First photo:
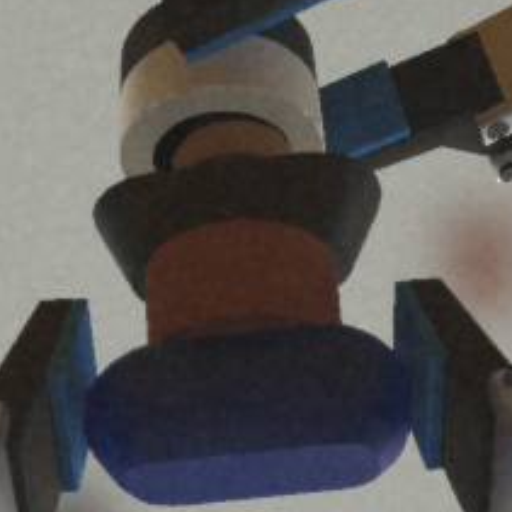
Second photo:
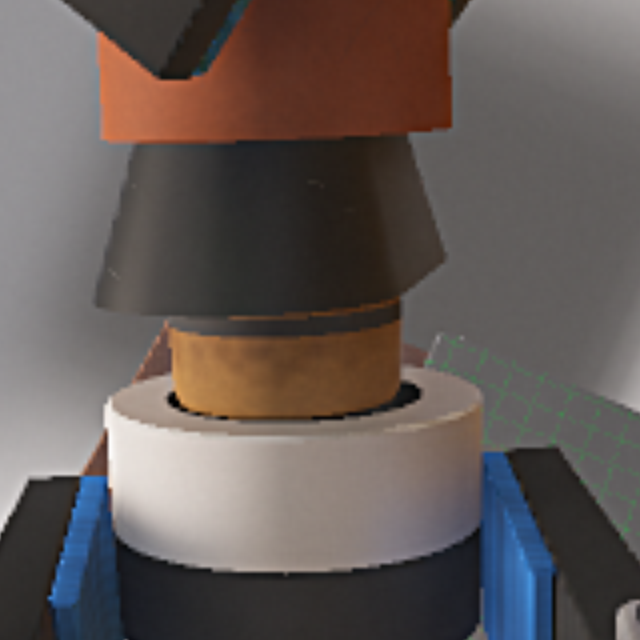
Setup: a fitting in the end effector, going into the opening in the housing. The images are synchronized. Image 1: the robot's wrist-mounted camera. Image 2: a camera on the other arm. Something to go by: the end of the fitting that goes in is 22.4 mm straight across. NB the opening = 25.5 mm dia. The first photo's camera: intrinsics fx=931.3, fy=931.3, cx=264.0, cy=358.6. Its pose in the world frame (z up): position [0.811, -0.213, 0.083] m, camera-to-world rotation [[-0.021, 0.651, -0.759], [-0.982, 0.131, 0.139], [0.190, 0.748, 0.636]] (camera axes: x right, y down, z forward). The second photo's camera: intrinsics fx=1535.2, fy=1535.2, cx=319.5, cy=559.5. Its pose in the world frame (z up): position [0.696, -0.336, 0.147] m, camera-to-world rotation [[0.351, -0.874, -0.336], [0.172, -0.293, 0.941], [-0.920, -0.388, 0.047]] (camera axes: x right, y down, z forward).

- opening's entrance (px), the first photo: (223, 160)
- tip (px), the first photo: (234, 160)
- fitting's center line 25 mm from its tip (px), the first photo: (241, 276)
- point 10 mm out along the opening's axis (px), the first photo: (225, 204)
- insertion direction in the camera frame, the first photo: [-0.06, -0.88, 0.47]
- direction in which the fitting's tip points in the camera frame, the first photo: [-0.06, -0.89, 0.46]
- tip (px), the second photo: (288, 395)
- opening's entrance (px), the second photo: (294, 394)
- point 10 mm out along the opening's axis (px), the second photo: (291, 293)
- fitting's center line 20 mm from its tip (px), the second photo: (280, 187)
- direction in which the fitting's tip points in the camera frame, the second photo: [0.03, 0.95, 0.30]
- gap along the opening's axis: 0.3 mm
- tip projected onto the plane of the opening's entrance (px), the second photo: (288, 398)
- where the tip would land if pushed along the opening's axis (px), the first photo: (234, 159)
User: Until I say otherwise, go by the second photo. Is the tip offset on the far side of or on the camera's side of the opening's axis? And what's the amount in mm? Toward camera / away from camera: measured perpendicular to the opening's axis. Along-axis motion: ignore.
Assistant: 1.9 mm to the camera's side
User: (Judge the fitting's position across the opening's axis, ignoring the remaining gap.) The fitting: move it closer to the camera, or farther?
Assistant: Farther
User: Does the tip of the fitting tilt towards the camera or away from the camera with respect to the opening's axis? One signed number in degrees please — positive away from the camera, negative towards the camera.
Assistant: 0
